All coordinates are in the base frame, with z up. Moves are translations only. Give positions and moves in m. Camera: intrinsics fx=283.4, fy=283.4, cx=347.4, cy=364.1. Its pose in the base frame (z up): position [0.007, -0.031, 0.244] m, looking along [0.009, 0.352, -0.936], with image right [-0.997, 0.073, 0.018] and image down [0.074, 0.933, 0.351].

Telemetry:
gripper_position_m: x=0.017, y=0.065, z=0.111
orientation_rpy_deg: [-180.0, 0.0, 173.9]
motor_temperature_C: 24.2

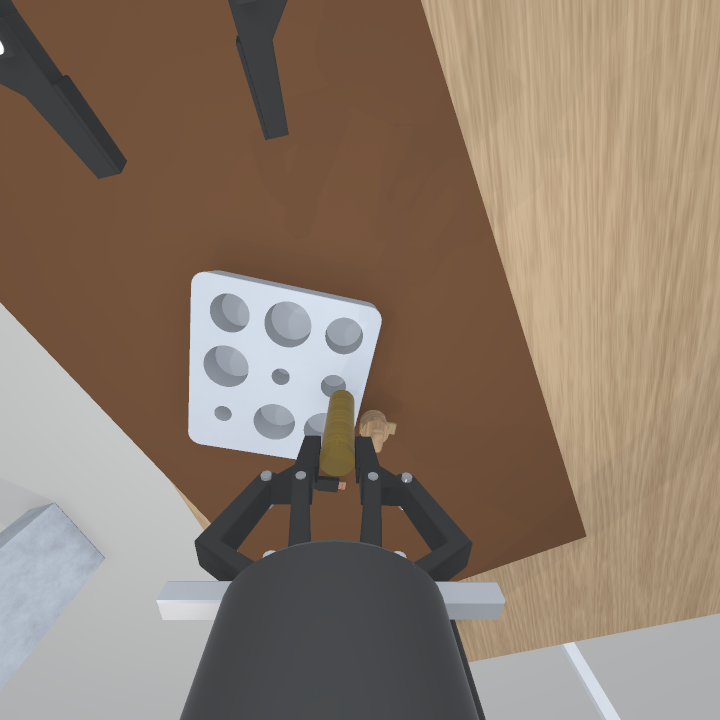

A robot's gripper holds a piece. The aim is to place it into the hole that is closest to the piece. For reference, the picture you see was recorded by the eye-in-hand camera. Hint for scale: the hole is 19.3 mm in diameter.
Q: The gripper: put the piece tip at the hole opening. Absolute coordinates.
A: x=0.023, y=0.056, z=0.103
